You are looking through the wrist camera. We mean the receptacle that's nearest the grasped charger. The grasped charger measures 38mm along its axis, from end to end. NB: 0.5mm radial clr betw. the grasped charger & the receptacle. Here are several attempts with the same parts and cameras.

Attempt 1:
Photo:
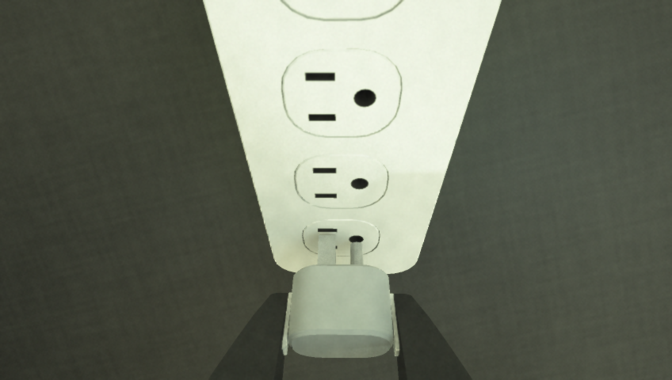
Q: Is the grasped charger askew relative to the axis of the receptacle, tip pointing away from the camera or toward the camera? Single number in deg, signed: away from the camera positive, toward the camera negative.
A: 0
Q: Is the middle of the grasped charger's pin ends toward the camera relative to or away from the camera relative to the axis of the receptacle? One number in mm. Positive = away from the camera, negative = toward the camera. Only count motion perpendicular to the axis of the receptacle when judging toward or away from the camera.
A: 0
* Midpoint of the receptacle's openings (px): (341, 239)
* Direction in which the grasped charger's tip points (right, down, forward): [0.01, -0.78, 0.62]

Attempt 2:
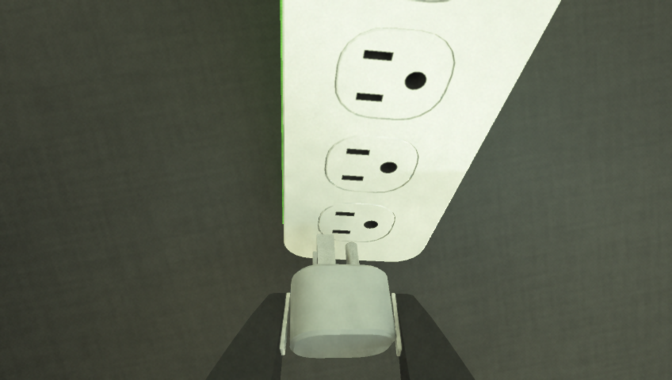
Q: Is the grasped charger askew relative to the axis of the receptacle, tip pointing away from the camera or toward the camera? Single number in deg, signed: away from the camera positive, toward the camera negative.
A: 0
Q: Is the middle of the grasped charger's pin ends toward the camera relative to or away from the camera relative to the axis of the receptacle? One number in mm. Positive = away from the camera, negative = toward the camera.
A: +2
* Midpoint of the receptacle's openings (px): (356, 223)
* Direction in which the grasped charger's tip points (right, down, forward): [-0.06, -0.78, 0.62]

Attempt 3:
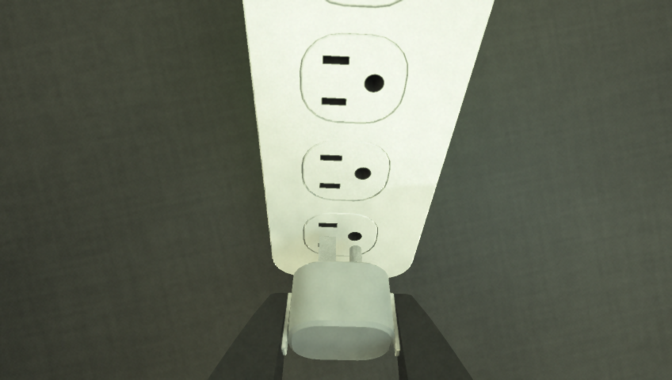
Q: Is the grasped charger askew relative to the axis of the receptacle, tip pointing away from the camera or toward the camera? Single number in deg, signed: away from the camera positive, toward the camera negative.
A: 0
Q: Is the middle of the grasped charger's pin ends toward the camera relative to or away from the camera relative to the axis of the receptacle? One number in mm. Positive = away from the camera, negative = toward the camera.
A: 0
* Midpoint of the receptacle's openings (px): (340, 235)
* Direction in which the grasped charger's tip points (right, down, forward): [0.00, -0.70, 0.72]

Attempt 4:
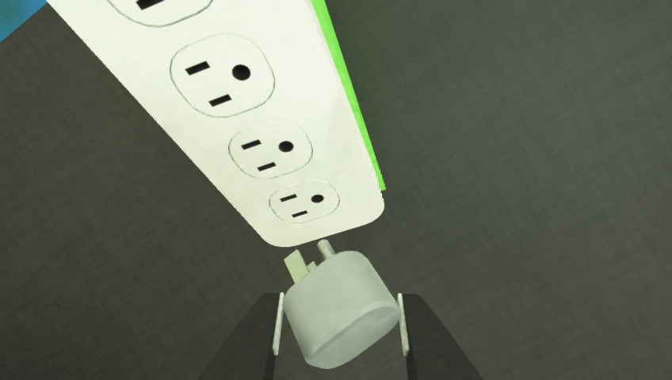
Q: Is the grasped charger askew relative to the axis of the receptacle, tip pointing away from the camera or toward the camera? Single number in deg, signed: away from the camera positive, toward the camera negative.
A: +5
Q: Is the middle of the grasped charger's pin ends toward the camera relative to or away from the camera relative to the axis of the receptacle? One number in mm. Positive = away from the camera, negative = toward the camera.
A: -4
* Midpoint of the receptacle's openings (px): (304, 202)
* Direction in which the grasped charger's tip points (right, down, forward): [-0.44, -0.62, 0.65]

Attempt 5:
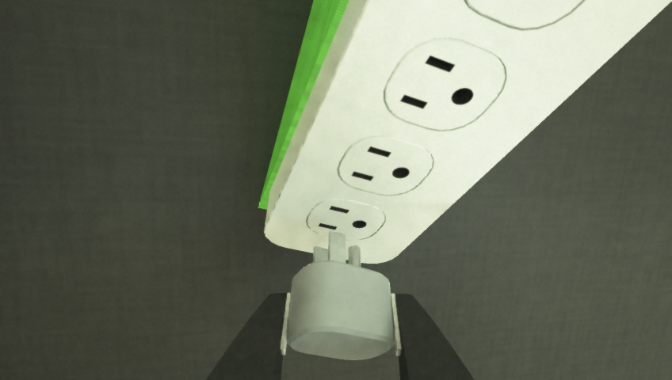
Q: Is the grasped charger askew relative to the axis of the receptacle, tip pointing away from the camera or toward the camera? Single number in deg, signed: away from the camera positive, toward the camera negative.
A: +1
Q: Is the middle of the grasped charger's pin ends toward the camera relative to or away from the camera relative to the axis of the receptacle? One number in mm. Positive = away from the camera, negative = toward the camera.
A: +3
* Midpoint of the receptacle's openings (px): (345, 221)
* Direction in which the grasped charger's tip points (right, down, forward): [0.01, -0.78, 0.62]

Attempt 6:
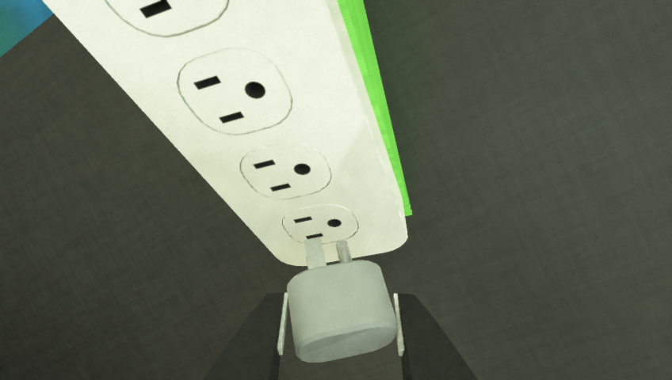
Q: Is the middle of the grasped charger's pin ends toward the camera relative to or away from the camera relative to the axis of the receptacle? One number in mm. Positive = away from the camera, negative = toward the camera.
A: -2
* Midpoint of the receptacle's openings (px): (320, 225)
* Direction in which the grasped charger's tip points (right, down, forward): [-0.20, -0.76, 0.62]

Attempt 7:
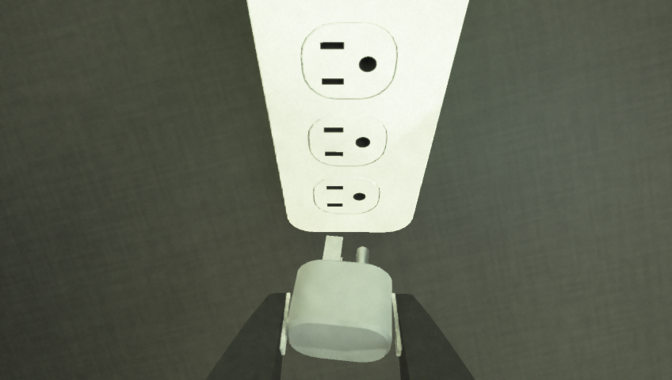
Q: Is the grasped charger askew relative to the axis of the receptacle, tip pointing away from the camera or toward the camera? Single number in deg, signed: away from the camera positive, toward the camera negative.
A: +8
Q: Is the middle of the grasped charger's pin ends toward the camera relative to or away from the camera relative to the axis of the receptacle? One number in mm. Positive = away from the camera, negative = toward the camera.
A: -6
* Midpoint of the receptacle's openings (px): (346, 196)
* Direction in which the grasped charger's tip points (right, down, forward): [0.11, -0.69, 0.72]

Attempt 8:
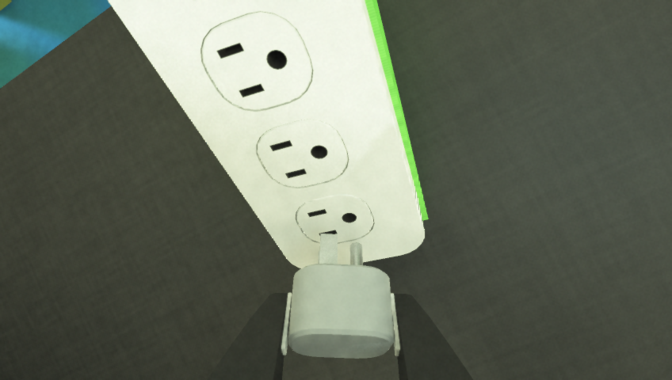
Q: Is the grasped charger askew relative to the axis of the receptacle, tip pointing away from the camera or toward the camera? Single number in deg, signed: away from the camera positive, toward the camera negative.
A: -8
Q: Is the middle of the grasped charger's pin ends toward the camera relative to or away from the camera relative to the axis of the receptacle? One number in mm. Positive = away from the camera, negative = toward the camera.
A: +4
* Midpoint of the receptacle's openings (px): (335, 220)
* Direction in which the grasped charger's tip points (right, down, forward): [0.01, -0.78, 0.62]
